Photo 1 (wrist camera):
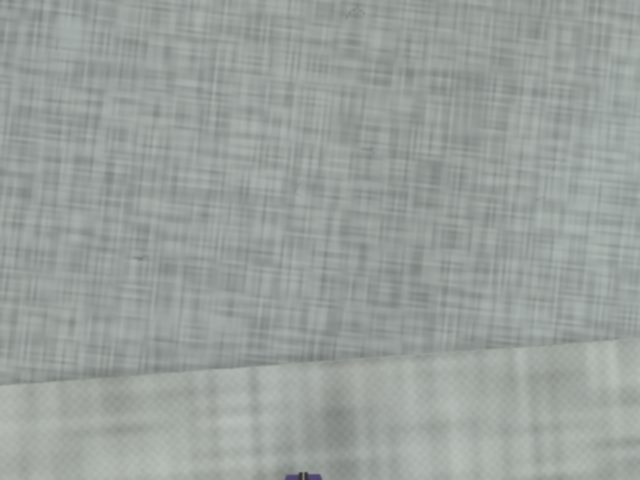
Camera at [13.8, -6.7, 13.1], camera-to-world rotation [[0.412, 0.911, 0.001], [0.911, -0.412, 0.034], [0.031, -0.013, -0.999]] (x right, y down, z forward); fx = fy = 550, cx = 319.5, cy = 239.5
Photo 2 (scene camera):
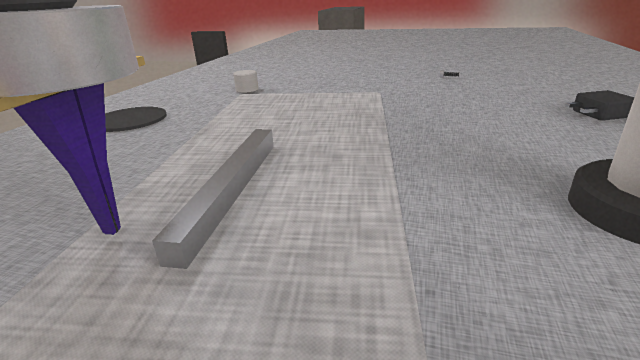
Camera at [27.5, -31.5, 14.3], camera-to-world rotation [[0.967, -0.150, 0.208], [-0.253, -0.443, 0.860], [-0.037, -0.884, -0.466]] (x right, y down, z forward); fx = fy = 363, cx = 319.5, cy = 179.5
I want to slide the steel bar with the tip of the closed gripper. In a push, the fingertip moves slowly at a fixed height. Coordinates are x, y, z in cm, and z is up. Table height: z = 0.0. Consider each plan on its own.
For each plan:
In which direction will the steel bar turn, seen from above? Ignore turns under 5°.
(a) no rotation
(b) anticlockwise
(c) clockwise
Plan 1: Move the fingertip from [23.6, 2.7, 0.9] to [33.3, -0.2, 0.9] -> c
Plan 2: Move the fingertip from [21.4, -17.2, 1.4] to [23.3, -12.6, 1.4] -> a
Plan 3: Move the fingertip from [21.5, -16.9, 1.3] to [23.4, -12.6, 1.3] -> a
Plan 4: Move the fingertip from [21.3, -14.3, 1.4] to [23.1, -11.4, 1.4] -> a
